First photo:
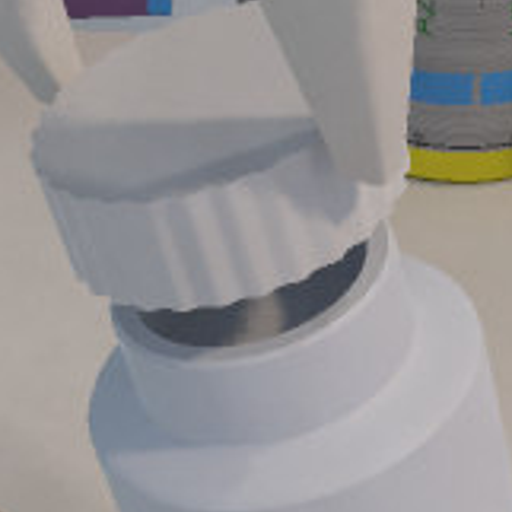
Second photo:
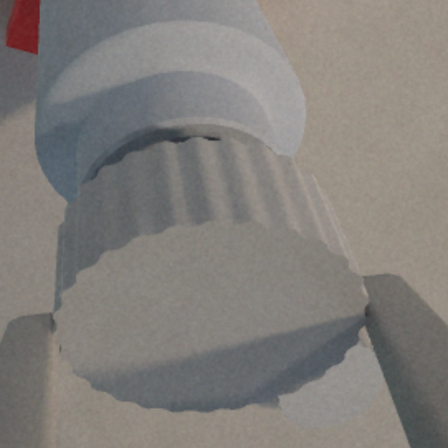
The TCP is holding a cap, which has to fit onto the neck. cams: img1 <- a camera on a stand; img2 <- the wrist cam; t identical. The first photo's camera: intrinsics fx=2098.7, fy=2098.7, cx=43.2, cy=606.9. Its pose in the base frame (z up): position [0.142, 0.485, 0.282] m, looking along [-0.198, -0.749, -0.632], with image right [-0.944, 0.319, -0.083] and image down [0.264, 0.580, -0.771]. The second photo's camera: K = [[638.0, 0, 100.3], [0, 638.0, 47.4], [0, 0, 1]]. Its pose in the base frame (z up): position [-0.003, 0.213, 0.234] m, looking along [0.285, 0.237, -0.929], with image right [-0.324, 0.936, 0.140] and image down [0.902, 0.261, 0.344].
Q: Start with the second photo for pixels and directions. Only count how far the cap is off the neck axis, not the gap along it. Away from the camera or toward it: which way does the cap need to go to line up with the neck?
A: away
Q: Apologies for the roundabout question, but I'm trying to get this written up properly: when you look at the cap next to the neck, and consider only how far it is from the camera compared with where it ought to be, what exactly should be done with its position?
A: Move it farther from the camera
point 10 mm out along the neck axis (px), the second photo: (195, 248)
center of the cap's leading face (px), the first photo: (236, 203)
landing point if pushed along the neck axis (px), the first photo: (254, 263)
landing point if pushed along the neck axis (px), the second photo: (184, 198)
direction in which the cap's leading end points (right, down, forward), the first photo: [0.33, 0.71, 0.62]
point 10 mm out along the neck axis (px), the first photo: (230, 207)
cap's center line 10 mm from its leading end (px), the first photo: (214, 136)
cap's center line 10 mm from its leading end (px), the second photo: (203, 294)
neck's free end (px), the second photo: (185, 203)
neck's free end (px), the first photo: (248, 269)
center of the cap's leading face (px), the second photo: (194, 241)
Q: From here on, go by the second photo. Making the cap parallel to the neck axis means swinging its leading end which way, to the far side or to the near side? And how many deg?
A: 1° to the near side
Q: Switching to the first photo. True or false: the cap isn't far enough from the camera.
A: False
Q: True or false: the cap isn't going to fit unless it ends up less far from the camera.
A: True
